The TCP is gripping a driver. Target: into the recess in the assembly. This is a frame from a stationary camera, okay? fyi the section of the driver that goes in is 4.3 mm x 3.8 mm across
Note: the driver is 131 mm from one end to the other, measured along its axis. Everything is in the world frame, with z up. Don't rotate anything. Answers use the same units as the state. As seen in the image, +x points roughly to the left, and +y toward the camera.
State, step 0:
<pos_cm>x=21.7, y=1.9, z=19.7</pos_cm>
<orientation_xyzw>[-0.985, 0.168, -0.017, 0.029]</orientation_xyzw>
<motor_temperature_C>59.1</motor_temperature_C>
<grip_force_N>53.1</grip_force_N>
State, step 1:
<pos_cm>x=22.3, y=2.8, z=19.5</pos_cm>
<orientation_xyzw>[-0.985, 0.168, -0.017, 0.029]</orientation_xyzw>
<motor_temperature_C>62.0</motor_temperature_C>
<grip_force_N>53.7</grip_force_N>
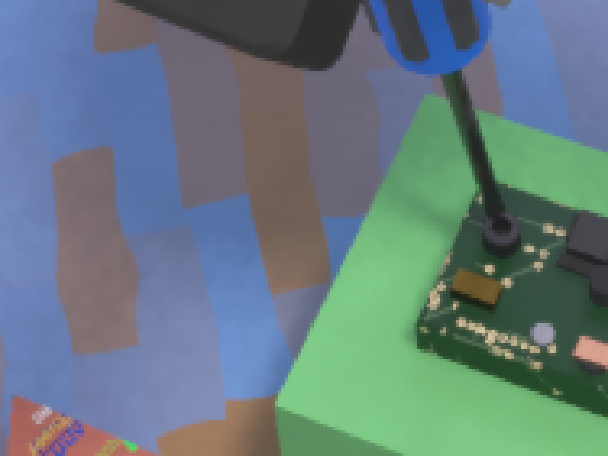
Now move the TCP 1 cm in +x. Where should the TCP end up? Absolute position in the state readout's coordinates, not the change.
x=23.3, y=2.8, z=19.5
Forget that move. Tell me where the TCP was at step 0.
x=21.7, y=1.9, z=19.7
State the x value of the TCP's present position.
22.3 cm
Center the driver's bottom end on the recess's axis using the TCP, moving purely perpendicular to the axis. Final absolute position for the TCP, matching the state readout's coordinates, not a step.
x=22.2, y=2.9, z=19.5
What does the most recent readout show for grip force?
53.7 N
